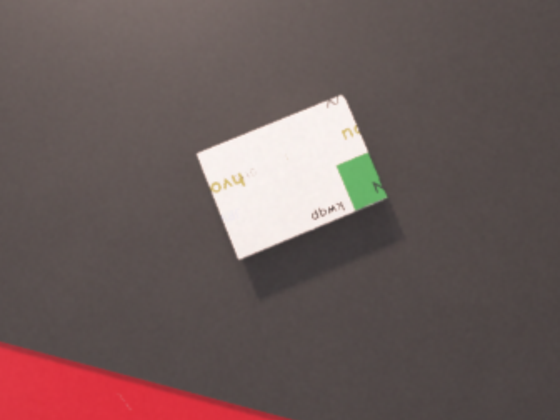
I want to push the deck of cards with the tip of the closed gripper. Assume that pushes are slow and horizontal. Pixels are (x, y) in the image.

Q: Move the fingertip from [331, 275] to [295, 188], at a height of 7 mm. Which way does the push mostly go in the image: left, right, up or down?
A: up

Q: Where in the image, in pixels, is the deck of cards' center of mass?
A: [292, 177]

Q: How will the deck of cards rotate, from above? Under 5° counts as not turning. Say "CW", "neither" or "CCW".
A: neither
